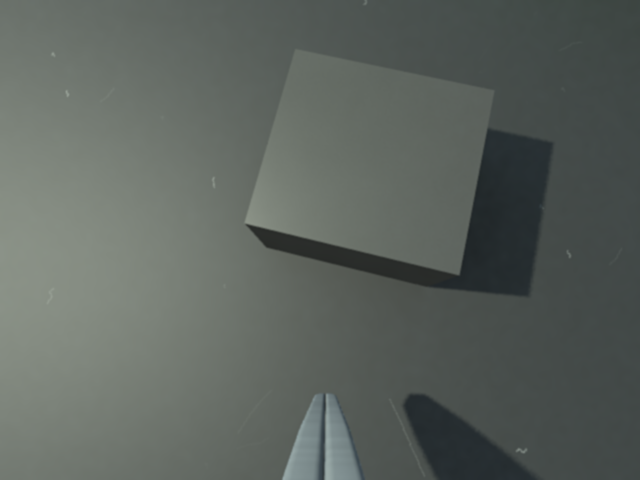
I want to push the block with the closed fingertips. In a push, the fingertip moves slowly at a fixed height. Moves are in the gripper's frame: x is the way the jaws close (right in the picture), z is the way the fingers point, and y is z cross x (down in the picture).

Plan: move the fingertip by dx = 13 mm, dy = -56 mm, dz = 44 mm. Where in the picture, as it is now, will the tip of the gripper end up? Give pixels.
(365, 177)

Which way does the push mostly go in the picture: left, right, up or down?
up

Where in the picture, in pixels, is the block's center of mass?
(366, 178)

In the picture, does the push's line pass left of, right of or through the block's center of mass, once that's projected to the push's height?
Through it

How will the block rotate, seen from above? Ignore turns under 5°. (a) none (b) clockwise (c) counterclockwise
a
